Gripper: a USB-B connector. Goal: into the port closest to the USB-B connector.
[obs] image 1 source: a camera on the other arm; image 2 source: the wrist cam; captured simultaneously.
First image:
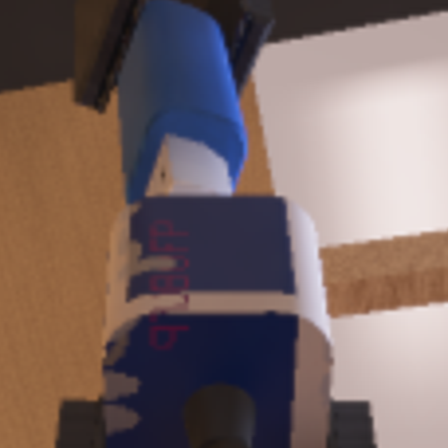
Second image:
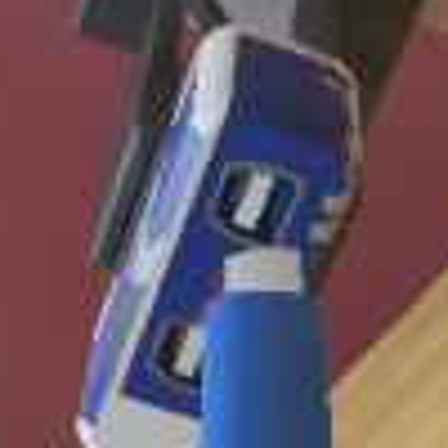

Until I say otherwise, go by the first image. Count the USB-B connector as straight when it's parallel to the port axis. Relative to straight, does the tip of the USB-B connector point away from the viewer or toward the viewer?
toward
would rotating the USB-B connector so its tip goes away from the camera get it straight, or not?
yes
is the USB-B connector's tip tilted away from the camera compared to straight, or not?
no
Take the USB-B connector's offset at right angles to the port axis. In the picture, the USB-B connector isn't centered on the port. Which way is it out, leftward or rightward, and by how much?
Leftward, 1.8 mm
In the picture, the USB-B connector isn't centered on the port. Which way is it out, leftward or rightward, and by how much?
Leftward, 1.8 mm
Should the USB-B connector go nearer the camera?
Yes
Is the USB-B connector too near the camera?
No
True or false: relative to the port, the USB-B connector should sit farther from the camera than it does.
False
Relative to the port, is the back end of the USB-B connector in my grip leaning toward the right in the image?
No
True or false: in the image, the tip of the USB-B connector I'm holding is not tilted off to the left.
True
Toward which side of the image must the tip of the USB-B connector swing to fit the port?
Left
